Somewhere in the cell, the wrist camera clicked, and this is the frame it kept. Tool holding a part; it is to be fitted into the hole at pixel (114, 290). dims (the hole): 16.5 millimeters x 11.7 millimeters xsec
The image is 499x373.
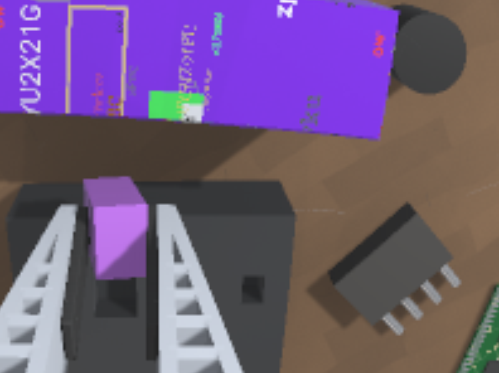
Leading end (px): [107, 209]
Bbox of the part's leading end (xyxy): [83, 176, 130, 242]
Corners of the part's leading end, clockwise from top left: [83, 179], [129, 176], [130, 239], [86, 242]
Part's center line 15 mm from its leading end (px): [115, 229]
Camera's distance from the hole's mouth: 17.7 cm
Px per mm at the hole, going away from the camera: 3.3
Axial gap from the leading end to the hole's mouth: 10.6 mm
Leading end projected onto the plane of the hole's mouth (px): [110, 192]
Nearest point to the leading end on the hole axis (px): [112, 312]
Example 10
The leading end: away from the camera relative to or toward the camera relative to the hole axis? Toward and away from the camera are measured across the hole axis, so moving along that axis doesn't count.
Toward
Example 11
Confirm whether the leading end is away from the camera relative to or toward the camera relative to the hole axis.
Toward
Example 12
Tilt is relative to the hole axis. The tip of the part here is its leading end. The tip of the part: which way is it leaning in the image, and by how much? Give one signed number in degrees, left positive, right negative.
10°
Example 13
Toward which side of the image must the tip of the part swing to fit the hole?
Right
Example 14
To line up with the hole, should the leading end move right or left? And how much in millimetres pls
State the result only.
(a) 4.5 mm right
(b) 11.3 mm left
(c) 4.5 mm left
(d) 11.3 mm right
a
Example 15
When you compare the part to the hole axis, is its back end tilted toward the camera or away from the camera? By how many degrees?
8° toward
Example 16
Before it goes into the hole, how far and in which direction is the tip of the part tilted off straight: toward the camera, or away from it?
8° away from the camera
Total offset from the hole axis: 28.0 mm
